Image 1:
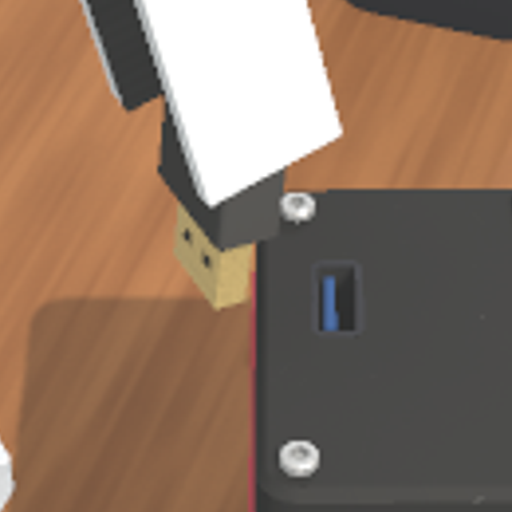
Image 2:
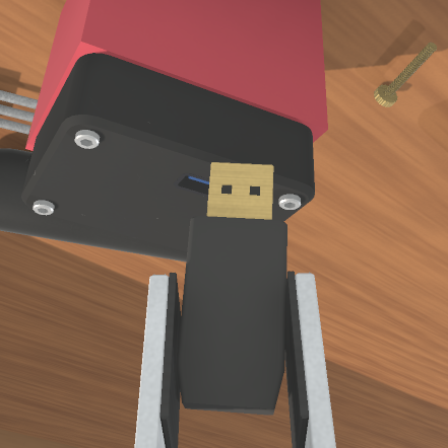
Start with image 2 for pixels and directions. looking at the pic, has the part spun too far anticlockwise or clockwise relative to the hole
anticlockwise
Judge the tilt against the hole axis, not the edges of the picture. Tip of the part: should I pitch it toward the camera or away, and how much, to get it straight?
Away, 6.5°
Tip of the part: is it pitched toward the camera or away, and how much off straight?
Toward, 6.5°
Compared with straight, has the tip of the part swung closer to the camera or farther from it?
closer
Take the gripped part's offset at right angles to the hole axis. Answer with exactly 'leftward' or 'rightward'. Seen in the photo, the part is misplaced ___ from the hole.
rightward
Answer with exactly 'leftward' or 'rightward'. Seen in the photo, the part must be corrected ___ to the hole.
leftward
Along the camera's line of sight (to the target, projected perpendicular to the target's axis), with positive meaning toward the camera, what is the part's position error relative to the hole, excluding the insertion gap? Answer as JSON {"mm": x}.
{"mm": 15}
